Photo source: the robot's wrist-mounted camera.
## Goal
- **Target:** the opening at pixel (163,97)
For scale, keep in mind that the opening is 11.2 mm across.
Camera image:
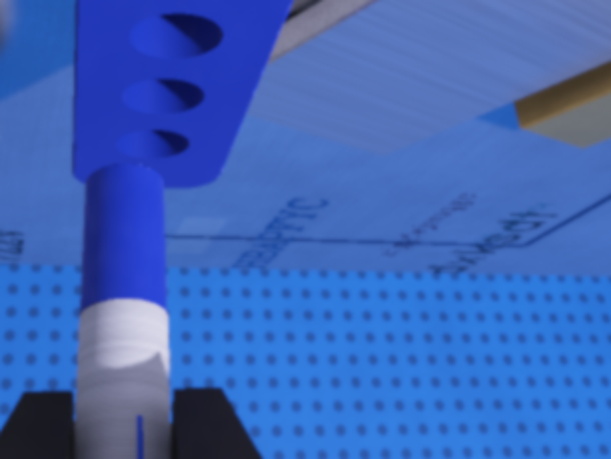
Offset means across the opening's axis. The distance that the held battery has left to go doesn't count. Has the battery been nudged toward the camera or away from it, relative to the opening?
Away from it
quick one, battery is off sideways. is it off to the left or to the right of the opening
to the left
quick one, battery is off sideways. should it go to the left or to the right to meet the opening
to the right
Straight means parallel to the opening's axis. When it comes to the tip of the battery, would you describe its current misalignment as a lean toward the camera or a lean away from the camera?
Away
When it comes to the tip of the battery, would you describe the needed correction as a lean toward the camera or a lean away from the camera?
Toward
